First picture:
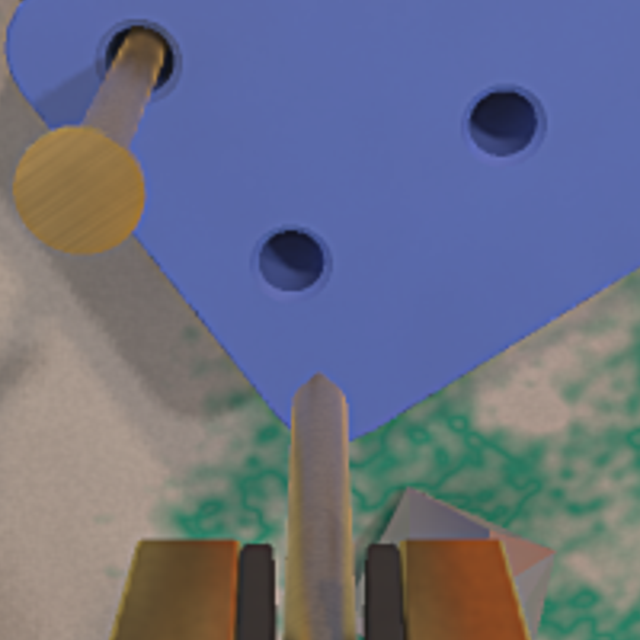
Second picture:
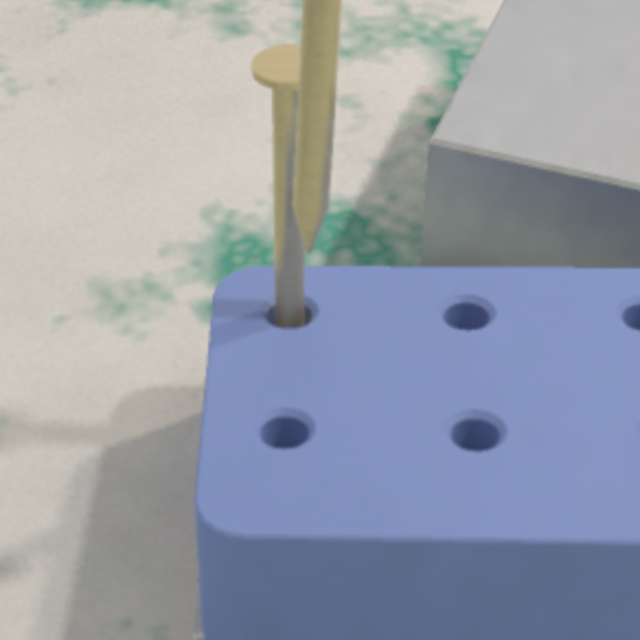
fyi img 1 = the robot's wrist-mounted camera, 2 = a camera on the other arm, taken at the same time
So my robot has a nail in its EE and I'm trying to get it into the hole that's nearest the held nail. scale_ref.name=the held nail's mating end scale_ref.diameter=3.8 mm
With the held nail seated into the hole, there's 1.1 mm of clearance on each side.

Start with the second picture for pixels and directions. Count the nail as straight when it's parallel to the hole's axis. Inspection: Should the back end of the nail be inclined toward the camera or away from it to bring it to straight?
The back end should be inclined 3.3° toward the camera.
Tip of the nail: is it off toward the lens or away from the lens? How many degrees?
Toward the lens, 3.3°
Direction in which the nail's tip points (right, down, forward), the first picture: [0.00, -0.31, 0.95]
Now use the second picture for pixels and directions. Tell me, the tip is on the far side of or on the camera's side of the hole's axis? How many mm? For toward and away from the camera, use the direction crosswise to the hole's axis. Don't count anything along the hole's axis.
Camera's side, 1 mm
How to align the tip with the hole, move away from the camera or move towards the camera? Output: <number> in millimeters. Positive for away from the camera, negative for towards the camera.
1
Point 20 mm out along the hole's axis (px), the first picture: [286, 358]
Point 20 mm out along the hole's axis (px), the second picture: [283, 291]
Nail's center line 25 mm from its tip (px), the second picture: [320, 32]
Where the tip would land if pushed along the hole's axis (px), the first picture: [319, 252]
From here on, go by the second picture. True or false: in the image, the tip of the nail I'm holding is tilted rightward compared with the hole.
False
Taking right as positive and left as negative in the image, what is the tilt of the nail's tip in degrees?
-2.5°
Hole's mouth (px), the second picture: [284, 428]
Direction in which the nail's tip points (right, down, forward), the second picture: [-0.01, 0.73, 0.68]
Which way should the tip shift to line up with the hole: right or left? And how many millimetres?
Left, 3 mm
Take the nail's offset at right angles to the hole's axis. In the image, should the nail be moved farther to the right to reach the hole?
No
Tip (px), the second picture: [308, 252]
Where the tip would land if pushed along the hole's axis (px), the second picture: [307, 431]
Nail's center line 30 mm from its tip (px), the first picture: [319, 572]
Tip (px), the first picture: [319, 375]
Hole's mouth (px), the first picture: [291, 264]
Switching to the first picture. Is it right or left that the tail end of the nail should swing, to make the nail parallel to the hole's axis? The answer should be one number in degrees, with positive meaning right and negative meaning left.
0.0
